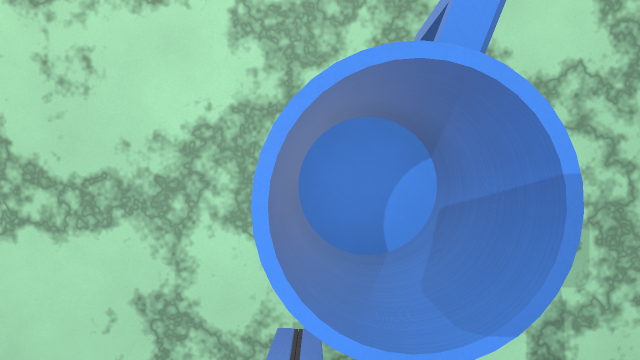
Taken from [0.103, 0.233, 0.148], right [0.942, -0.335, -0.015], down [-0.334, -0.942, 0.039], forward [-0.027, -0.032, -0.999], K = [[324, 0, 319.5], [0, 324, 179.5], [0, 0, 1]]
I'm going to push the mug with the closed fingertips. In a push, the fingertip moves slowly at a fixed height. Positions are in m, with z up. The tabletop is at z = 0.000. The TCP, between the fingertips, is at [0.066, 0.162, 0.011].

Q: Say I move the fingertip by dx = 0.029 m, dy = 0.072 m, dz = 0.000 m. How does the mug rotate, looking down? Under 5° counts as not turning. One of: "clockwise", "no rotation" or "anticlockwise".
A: clockwise

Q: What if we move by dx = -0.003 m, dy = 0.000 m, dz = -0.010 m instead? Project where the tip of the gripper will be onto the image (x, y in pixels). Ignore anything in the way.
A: [294, 340]

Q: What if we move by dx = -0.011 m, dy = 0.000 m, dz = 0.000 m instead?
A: [274, 358]
